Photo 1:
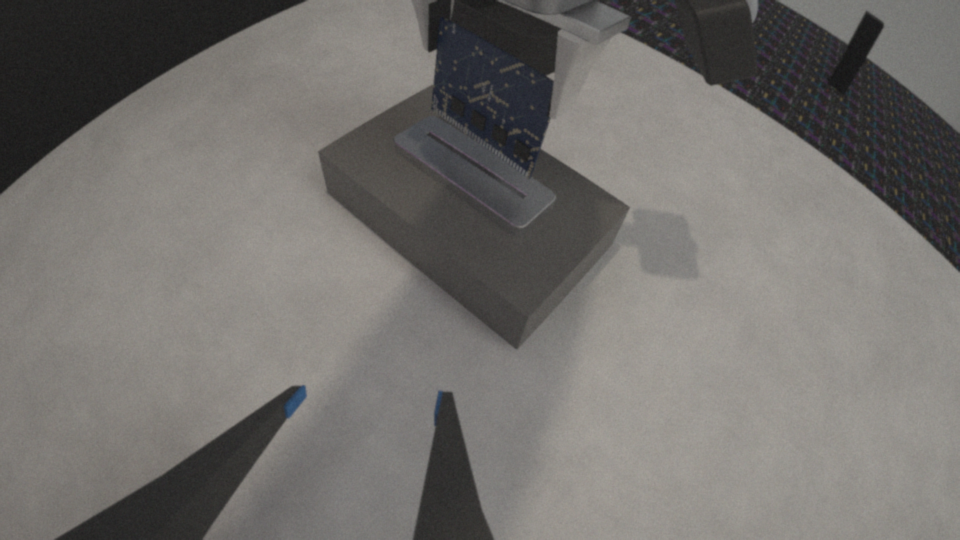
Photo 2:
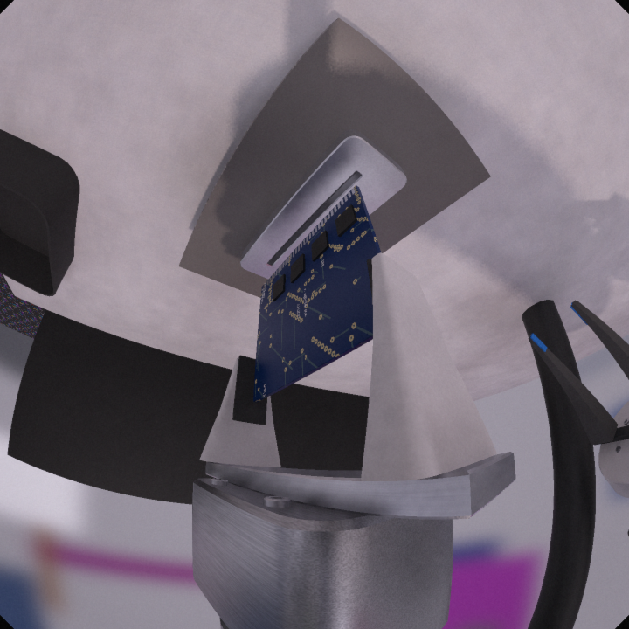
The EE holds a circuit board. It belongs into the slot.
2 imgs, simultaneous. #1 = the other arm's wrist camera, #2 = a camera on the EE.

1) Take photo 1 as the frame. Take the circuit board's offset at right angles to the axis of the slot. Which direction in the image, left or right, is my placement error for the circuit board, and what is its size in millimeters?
Right, 1.4 mm
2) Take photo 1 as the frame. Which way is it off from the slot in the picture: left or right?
Right
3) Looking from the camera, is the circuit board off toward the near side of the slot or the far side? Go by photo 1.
Far side
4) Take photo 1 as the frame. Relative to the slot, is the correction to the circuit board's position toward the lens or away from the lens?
Toward the lens
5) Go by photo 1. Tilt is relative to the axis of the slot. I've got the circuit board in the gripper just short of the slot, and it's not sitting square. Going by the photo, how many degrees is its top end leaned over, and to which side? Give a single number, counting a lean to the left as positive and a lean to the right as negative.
-4°
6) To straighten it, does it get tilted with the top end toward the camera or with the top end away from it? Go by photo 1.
Top away
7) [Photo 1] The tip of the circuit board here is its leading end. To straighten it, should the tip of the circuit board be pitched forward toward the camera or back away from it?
The tip should be pitched forward toward the camera.
